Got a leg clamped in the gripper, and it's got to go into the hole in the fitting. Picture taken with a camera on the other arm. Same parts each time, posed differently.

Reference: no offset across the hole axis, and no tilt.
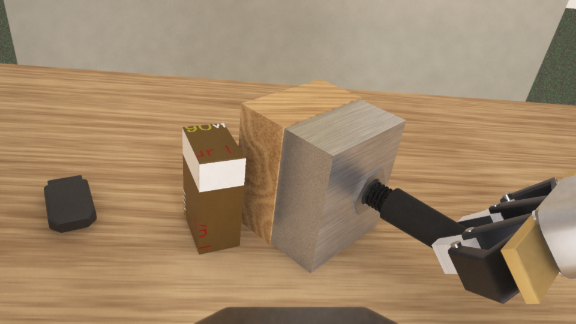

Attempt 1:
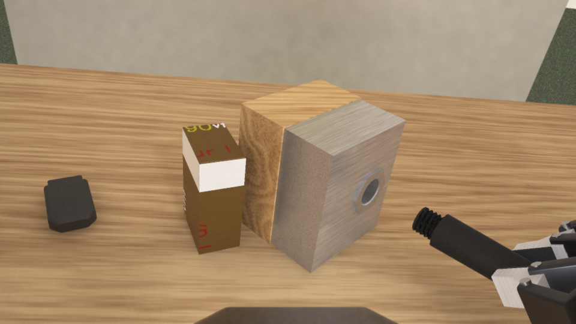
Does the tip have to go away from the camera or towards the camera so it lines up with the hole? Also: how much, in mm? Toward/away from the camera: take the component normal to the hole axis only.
Towards, 9.5 mm
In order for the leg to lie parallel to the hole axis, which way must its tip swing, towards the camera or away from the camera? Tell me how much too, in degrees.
Away, 1°
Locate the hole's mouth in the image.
(370, 192)
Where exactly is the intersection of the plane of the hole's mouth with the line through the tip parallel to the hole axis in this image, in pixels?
(377, 193)
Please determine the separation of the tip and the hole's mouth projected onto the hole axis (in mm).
29.7 mm

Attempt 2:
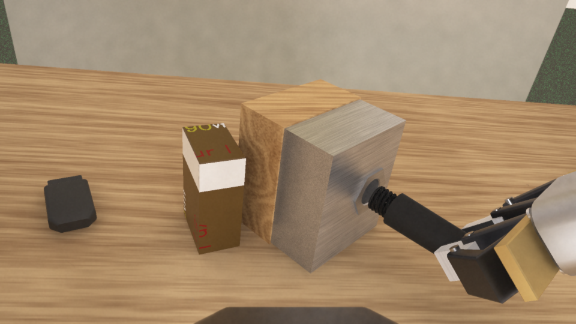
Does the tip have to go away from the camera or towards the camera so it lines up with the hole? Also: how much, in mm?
Away, 1.4 mm
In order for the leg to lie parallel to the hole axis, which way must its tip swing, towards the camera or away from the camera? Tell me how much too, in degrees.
Away, 2°
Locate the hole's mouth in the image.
(370, 192)
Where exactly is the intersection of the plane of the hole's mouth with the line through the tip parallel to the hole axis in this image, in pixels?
(369, 193)
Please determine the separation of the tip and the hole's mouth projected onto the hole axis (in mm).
4.5 mm

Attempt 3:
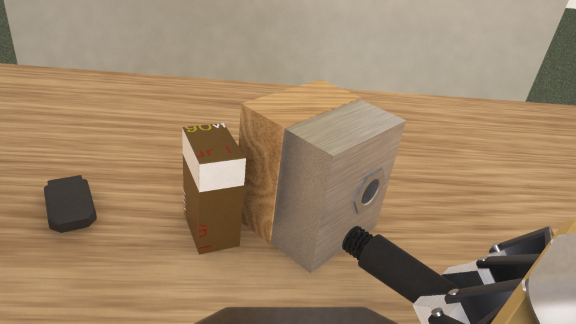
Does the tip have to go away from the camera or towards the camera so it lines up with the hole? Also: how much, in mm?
Away, 19.1 mm
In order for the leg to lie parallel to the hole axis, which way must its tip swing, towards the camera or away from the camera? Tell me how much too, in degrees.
0°
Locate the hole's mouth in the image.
(370, 192)
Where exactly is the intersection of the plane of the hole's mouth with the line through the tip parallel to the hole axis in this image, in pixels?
(334, 226)
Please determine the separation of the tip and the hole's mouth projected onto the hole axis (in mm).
11.8 mm

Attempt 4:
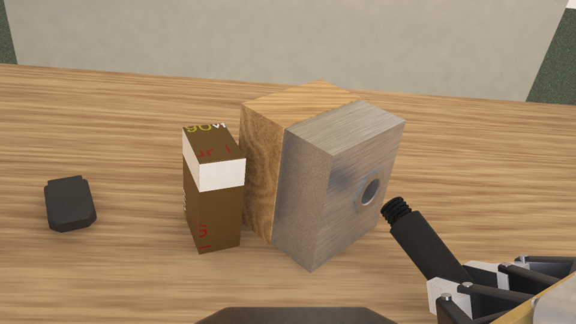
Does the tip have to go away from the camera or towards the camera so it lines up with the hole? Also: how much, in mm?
Towards, 2.1 mm
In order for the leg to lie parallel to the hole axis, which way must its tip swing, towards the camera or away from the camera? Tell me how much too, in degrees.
Towards, 2°
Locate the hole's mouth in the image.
(370, 192)
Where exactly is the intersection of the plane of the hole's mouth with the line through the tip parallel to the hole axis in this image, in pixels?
(371, 193)
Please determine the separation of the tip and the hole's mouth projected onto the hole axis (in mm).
13.8 mm

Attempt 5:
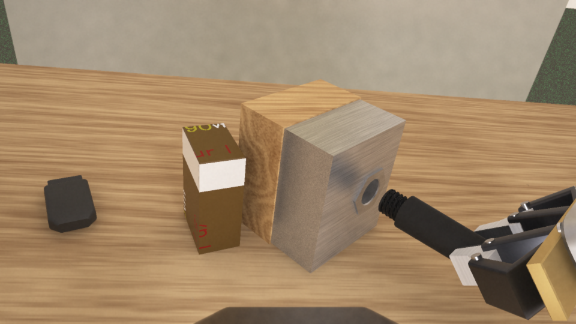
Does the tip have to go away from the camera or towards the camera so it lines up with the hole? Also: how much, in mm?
Away, 0.2 mm
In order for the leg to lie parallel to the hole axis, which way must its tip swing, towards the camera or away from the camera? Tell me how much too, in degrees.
0°
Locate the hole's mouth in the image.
(370, 192)
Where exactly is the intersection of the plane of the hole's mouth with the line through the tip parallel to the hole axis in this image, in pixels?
(371, 191)
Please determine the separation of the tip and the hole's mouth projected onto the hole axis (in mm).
10.5 mm

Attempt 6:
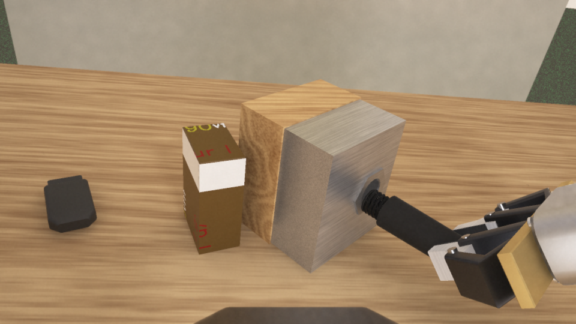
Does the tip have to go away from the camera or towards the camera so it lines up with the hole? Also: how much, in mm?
Towards, 2.9 mm
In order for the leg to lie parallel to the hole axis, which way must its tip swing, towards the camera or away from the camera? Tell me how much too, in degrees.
0°
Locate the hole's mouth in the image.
(370, 192)
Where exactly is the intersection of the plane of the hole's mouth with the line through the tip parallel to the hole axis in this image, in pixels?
(368, 199)
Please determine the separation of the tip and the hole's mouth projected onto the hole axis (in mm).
0.1 mm

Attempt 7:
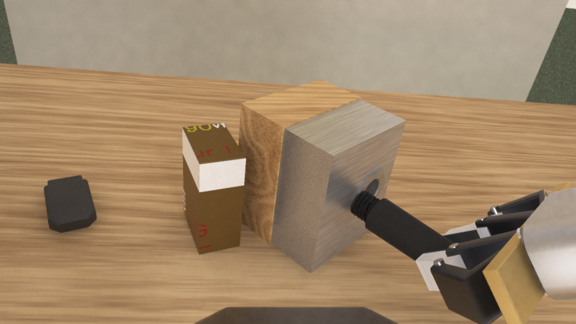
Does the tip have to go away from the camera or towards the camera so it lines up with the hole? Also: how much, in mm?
Away, 9.4 mm
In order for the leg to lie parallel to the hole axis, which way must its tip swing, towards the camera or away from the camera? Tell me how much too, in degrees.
Towards, 1°
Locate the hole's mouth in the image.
(370, 192)
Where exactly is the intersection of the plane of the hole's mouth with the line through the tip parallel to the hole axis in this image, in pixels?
(358, 201)
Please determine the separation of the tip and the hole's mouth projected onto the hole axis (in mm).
0.4 mm
